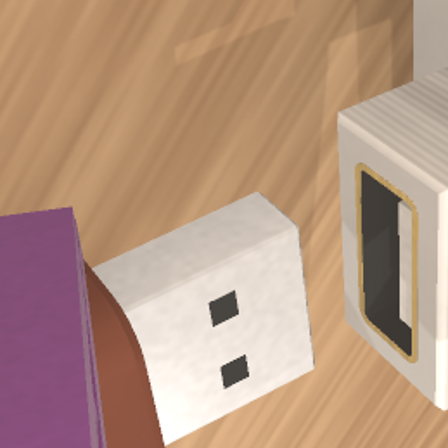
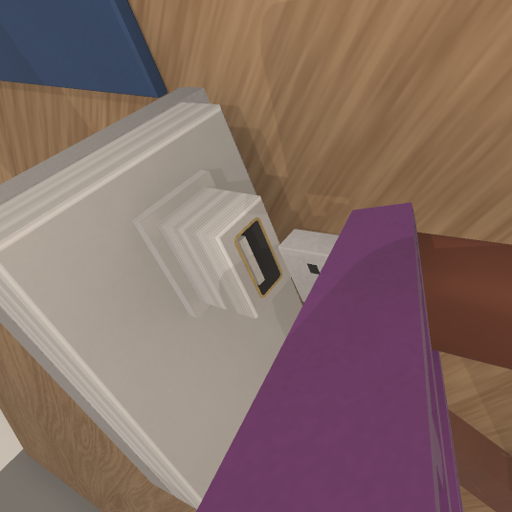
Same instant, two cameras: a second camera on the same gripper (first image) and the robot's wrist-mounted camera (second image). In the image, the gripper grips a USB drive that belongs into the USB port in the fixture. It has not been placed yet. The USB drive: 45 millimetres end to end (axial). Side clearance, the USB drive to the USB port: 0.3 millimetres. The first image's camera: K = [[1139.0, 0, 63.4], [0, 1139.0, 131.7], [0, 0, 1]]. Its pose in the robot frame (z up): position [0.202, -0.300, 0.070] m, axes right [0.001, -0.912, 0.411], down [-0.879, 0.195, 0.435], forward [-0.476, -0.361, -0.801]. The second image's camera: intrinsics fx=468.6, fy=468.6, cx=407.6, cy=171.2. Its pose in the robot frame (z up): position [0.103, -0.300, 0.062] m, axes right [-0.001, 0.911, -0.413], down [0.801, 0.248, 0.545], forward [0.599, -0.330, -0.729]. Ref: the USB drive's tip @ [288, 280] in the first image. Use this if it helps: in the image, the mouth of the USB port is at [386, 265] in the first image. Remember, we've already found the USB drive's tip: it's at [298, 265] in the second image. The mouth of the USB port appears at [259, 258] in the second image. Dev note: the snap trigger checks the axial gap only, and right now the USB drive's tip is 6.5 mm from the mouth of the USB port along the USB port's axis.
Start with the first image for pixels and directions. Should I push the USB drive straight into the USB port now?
Not yet. Tilt the USB drive's rear end 2.1 degrees closer to the camera, pivoting on its tip. Move the USB drive 1.6 mm down in the image. Then push it straight in.
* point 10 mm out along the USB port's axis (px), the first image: [253, 327]
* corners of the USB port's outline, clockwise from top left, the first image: [359, 166], [412, 206], [412, 359], [364, 316]
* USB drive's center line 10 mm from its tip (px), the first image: [149, 349]
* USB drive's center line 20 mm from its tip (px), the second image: [409, 287]
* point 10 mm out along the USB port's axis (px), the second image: [309, 270]
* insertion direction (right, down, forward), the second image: [-0.90, -0.10, 0.43]
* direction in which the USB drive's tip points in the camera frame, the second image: [-0.89, -0.06, 0.45]
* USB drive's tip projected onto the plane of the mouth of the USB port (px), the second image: [266, 258]
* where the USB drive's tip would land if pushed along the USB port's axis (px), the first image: [374, 241]

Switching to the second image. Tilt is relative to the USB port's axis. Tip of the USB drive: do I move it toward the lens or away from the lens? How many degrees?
Toward the lens, 1.8°

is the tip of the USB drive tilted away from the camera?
yes
